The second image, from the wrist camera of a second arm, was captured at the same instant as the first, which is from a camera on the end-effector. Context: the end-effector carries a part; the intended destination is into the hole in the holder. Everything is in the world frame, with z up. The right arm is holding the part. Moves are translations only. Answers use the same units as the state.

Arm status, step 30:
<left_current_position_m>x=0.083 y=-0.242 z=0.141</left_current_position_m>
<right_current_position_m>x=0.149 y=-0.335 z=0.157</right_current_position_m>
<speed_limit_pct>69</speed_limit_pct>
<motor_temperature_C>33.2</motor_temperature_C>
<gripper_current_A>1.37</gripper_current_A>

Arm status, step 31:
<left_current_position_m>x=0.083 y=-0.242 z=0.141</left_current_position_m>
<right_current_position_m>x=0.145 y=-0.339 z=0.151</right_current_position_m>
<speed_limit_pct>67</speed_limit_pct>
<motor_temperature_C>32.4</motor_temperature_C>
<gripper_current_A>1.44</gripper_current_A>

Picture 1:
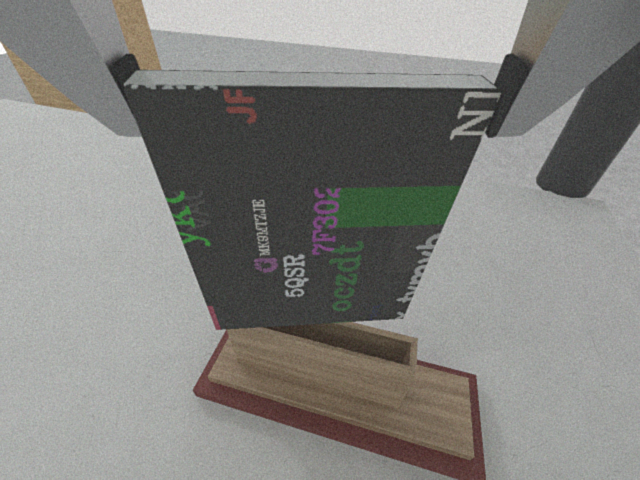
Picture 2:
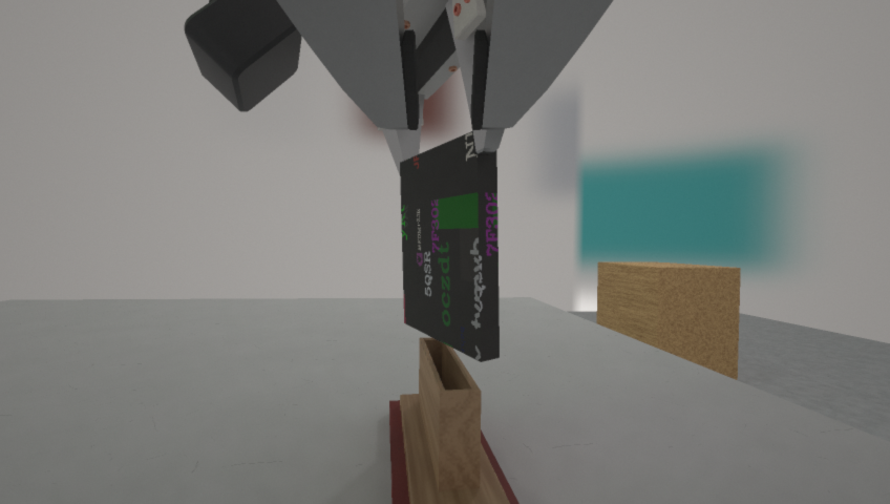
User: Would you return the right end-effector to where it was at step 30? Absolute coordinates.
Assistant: x=0.149 y=-0.335 z=0.157
